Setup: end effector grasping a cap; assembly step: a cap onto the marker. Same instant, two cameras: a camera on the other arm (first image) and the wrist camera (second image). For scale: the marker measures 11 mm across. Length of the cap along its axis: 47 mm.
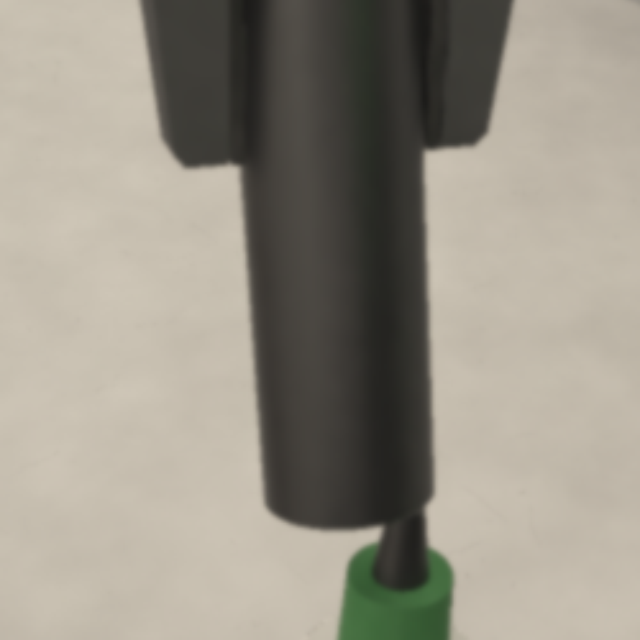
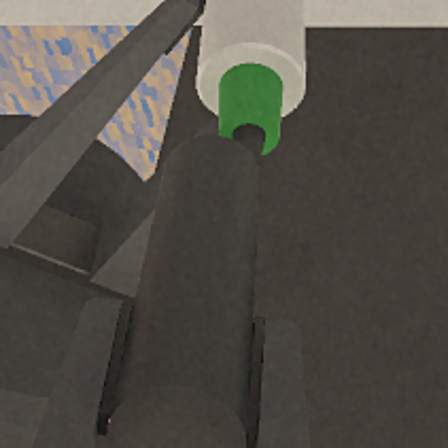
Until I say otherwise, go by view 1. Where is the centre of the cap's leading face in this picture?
[350, 495]

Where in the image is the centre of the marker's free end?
[407, 504]

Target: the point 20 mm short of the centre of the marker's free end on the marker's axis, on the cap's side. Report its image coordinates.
[429, 301]

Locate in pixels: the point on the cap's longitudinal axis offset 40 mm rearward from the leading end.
[324, 18]

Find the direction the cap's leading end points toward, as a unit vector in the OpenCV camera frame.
[0.03, 0.97, 0.25]

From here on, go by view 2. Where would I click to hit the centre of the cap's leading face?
[212, 175]

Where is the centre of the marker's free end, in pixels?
[247, 171]

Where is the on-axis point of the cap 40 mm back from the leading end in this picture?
[183, 388]

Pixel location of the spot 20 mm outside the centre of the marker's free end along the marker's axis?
[242, 284]

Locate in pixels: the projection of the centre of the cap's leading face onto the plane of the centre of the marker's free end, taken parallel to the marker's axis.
[212, 166]

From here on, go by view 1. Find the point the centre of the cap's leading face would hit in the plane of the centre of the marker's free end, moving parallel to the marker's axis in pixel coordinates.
[348, 512]

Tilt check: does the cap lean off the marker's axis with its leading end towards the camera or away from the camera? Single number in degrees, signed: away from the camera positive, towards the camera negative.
-10.9

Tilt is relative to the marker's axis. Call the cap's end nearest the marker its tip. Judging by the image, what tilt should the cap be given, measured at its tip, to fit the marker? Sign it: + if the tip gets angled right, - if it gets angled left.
-7.3°

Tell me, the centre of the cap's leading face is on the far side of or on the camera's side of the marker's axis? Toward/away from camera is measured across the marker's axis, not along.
camera's side

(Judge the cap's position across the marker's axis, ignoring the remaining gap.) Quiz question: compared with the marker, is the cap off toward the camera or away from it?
Toward it

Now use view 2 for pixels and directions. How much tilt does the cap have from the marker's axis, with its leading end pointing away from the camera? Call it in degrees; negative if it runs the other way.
+13.0

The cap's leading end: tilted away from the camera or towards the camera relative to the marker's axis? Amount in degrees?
away, 13.0°
